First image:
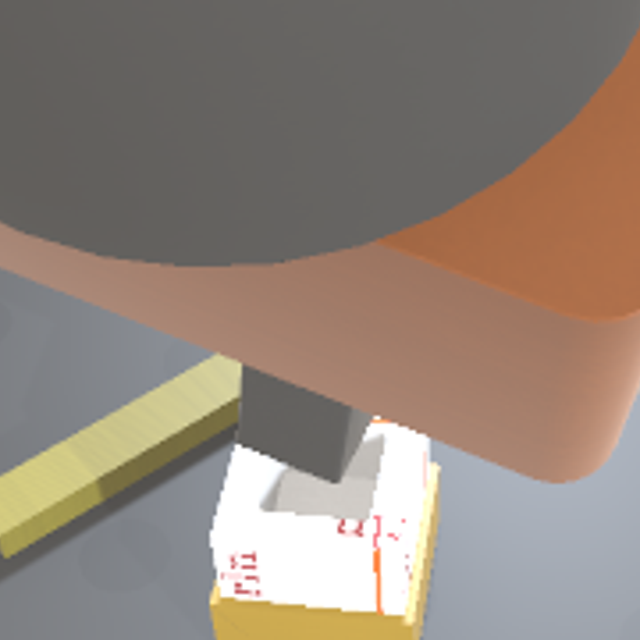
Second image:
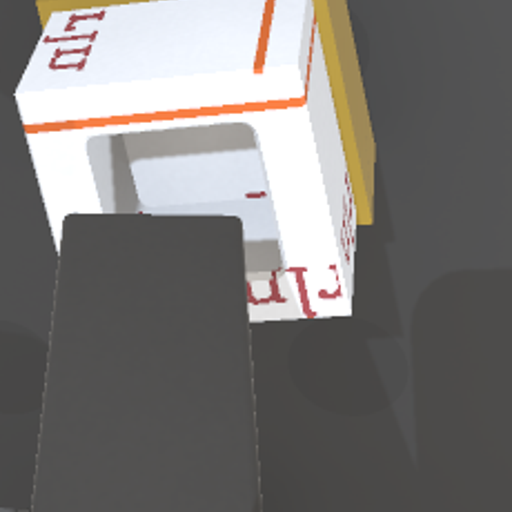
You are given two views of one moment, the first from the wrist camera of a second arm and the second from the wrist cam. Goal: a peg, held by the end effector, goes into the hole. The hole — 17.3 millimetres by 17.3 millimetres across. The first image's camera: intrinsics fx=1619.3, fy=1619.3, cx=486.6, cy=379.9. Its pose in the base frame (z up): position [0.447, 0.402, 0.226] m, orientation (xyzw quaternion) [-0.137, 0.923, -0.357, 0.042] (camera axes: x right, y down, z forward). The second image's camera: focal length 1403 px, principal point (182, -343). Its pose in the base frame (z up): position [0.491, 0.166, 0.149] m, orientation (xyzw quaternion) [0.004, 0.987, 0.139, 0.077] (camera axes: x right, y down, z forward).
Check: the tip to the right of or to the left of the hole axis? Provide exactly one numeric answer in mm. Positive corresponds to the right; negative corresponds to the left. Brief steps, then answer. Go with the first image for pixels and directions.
Tip at (308, 427), hole at (323, 468)
Gap along the axis ≈ 10.0 mm
Pushed straight in, it lands at (312, 469)
Its miss has a component of 10.3 px to the left
Scale that way ≈ 6.52 px/mm
Offset = 10.3 / 6.52 = 1.6 mm
Final answer: -1.6

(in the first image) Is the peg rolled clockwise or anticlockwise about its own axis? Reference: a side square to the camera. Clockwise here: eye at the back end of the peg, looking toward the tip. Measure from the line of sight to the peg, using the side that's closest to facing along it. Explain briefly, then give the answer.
Across its tip, its midline runs from (264, 409) to (353, 445)
Square to the camera, that would run from (259, 421) to (357, 433)
So it's rolled about 18° clockwise
Final answer: clockwise

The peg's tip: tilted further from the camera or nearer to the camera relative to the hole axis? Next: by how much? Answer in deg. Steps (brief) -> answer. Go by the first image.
Tip at (308, 427)
10 mm back along its center line: (313, 387)
If it were straight, that would be at (304, 382)
The difference has a component of 5.1 px nearer to the camera
At about 5.12 px/mm, that's 5.1 / 5.12 = 1.0 mm
Its back end leans asin(1.0 / 10) = 6° that way, so its tip points further from the camera
Final answer: 6° further

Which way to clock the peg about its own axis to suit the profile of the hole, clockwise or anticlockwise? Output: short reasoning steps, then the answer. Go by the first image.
Across its tip, its midline runs from (264, 409) to (353, 445)
Matched to the hole, that would run from (260, 418) to (356, 436)
So it's rolled about 14° clockwise
Final answer: anticlockwise

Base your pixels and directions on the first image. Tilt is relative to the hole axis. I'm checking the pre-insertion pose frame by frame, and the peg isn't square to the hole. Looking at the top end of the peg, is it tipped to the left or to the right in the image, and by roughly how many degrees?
To the right, about 7°

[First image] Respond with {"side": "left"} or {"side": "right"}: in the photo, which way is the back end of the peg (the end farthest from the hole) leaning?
{"side": "right"}
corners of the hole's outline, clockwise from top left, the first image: (278, 421), (387, 431), (369, 518), (256, 507)
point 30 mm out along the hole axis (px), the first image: (311, 334)
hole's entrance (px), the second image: (183, 207)
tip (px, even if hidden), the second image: (151, 279)
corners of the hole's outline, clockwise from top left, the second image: (81, 140), (250, 124), (284, 274), (119, 286)
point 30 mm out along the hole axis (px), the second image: (126, 449)
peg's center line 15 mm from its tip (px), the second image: (148, 410)
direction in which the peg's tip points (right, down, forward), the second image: [-0.01, -0.31, 0.95]
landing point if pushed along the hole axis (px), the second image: (168, 211)
